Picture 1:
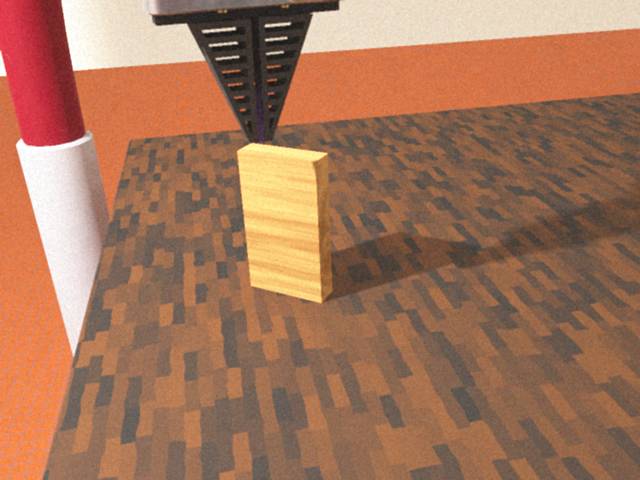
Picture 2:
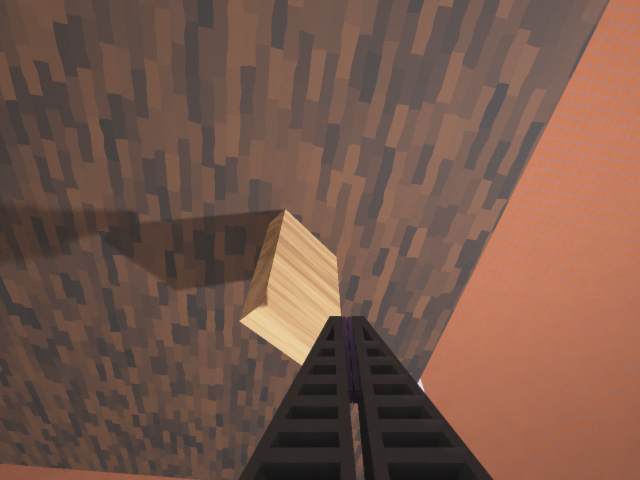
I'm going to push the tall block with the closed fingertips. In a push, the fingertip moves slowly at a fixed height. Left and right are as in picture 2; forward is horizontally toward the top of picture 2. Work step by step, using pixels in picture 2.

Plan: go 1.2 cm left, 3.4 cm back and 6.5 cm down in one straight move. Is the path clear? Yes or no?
Path of the gripper's tip: (346, 323) to (318, 287)
Height above the table: 13.1 cm to 6.5 cm
After 4.8 cm, a finger hits the tall block at (299, 330).
Answer: No
